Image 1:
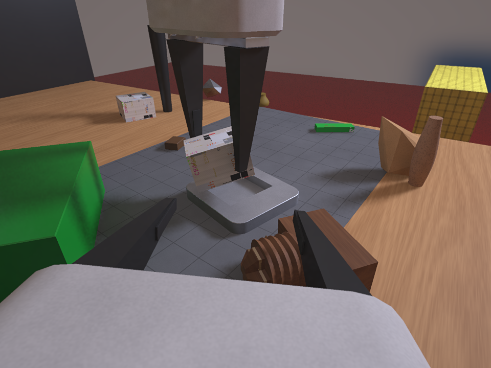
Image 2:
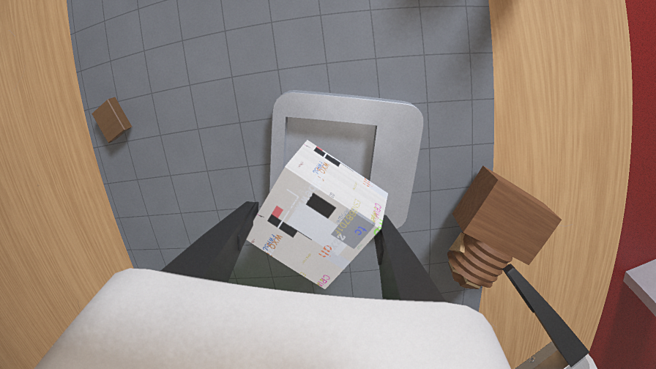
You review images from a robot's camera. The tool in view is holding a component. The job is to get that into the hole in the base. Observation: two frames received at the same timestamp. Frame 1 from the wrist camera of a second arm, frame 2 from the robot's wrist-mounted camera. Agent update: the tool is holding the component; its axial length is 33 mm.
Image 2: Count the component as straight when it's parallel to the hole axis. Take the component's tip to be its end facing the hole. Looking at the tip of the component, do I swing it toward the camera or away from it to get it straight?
Away
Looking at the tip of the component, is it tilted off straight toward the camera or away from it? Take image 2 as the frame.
Toward
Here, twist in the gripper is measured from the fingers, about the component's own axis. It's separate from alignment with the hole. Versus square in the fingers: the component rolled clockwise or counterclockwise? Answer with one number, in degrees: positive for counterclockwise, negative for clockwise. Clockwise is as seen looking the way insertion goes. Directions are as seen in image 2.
-26
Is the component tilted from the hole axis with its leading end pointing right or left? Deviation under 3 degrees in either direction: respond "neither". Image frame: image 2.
right
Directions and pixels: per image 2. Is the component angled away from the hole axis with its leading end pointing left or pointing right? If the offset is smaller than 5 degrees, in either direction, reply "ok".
right
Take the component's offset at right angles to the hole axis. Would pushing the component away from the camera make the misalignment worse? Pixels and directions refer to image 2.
Yes
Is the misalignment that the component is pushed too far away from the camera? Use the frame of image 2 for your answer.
Yes
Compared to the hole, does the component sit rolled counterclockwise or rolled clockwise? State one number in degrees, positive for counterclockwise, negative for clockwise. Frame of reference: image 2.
-27
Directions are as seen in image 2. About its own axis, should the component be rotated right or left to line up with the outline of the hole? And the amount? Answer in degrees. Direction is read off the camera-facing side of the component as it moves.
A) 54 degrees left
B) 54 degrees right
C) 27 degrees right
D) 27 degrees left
D
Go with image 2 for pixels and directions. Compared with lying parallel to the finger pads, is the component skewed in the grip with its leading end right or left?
right
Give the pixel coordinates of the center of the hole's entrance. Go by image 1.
x=235, y=184
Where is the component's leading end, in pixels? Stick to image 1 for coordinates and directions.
x=222, y=173
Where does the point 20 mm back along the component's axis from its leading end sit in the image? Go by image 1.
x=216, y=153
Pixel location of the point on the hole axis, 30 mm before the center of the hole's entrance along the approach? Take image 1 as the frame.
x=234, y=156
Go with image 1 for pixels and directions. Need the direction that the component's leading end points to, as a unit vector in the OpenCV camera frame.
[0.23, 0.87, 0.43]
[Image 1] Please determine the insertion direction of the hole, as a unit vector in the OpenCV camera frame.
[0.01, 0.86, 0.50]
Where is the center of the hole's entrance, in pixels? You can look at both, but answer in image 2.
x=327, y=164
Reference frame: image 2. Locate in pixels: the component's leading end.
x=324, y=199
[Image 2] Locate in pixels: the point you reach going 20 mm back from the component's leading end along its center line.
x=314, y=219
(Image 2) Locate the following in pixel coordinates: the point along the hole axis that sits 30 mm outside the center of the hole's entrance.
x=324, y=183
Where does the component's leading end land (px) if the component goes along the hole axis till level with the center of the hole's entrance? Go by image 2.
x=325, y=187
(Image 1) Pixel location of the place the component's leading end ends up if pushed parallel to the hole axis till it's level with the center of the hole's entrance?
x=223, y=190
